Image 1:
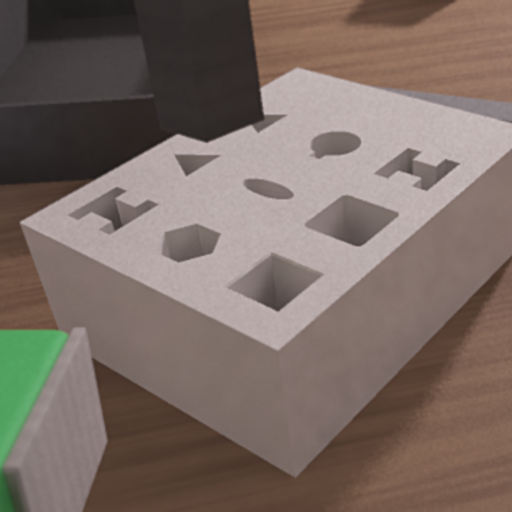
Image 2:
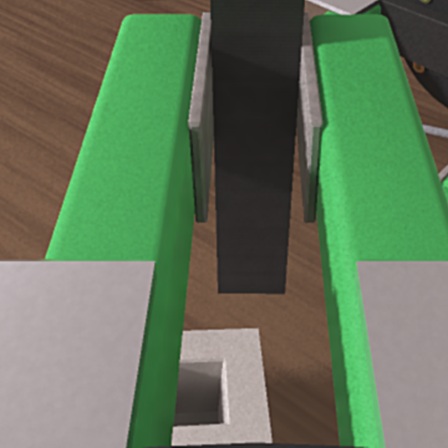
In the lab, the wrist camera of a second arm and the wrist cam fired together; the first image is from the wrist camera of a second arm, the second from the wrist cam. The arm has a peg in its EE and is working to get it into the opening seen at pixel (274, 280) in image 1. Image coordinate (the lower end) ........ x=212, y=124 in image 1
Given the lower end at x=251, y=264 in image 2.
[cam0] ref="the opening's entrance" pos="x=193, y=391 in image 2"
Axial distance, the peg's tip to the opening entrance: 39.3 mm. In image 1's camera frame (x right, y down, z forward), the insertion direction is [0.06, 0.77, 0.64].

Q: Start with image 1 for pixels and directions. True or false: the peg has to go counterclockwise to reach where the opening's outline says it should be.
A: True.
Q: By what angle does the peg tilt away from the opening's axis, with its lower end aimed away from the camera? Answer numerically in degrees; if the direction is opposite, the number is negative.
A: -7
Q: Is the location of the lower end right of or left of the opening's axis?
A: left
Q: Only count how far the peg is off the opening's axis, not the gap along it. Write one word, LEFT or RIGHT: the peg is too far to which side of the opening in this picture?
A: LEFT
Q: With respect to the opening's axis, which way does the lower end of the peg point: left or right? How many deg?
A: 0°
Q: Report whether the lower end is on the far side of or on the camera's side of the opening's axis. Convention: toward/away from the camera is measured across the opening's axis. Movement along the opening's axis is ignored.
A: camera's side
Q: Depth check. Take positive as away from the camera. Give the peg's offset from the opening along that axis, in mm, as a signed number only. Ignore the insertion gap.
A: -6.4
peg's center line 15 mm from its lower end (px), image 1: x=197, y=33
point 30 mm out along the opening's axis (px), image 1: x=257, y=150
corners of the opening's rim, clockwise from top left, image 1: x=226, y=286, x=270, y=253, x=321, y=274, x=277, y=310
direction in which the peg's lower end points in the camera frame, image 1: [0.09, 0.84, 0.54]
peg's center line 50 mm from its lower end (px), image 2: x=255, y=60
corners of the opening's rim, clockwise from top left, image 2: x=162, y=362, x=223, y=359, x=227, y=422, x=160, y=426
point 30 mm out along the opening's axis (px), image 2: x=200, y=297
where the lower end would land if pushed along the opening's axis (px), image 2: x=236, y=390
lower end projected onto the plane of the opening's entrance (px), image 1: x=242, y=304
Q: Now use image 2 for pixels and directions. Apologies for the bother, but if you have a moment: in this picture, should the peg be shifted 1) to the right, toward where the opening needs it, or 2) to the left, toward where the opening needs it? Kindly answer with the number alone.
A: 2
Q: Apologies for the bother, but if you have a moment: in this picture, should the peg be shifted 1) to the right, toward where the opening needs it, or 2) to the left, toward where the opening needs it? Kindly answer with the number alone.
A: 2
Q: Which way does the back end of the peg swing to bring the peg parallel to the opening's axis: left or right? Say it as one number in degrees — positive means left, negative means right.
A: -4
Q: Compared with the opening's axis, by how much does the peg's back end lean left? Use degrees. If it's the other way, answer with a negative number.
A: +4
